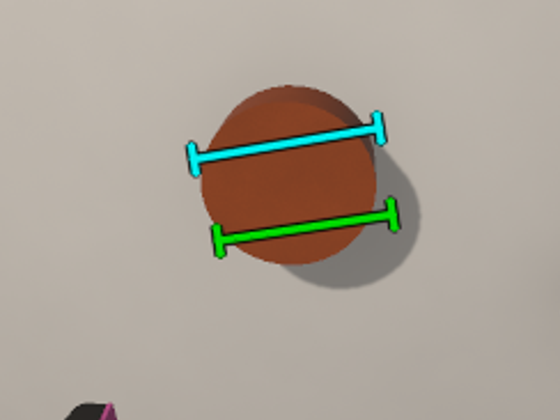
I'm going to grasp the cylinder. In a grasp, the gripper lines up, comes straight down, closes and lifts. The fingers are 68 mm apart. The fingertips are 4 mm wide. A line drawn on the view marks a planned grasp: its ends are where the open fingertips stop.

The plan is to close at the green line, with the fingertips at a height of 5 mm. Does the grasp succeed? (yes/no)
no
